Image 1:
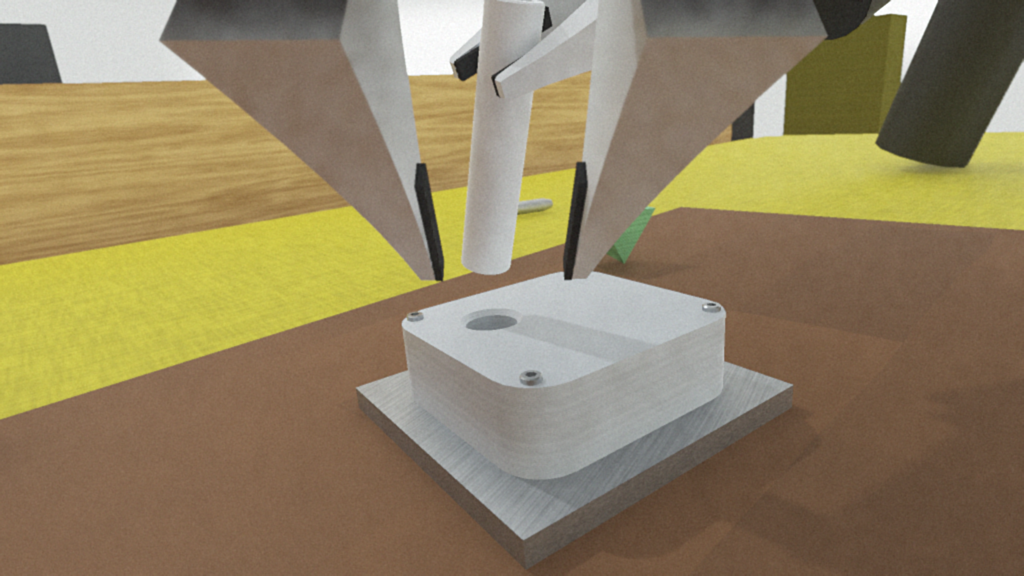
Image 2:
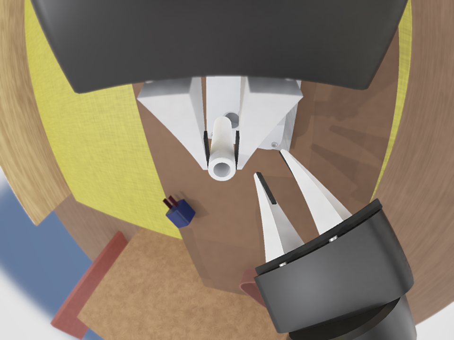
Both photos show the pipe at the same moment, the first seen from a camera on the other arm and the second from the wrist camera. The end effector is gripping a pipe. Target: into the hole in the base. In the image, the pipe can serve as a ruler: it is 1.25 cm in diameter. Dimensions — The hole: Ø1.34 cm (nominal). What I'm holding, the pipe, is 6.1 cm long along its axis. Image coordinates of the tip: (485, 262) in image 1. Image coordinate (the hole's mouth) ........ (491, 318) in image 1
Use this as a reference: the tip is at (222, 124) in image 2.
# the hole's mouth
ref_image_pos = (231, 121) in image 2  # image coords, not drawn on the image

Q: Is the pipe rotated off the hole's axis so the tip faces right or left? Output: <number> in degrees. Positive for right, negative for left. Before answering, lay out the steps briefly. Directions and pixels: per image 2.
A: Tip at (222, 124)
50 mm back along its center line: (222, 158)
If it were straight, that would be at (192, 157)
The difference has a component of 28.0 px right
At about 1.88 px/mm, that's 28.0 / 1.88 = 14.9 mm
Its back end leans asin(14.9 / 50) = 17° that way, so its tip points left
=> -17
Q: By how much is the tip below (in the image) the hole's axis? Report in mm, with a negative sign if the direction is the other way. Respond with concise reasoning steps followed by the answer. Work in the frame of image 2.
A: Tip at (222, 124), hole at (231, 121)
Gap along the axis ≈ 14.1 mm
Pushed straight in, it lands at (228, 118)
Its miss has a component of 2.2 px toward the top of the picture
Scale that way ≈ 1.2 px/mm
Offset = 2.2 / 1.2 = 1.8 mm
=> -1.8
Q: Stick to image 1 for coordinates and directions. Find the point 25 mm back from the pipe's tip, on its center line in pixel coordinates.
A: (496, 167)
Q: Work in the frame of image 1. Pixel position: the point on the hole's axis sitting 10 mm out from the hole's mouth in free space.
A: (487, 281)
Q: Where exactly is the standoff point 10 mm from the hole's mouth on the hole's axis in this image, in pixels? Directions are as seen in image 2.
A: (228, 125)
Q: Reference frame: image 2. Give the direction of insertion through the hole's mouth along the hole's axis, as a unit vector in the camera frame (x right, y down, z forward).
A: [0.29, -0.54, 0.79]
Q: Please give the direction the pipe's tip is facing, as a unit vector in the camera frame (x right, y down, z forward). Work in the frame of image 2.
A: [-0.01, -0.55, 0.83]
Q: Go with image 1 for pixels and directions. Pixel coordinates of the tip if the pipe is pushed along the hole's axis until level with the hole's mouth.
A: (490, 314)
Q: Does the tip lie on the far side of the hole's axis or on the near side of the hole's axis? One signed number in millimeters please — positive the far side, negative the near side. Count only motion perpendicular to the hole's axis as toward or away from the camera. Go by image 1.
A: 3.5
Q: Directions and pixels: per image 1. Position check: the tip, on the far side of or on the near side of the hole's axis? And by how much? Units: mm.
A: 3.5 mm to the far side
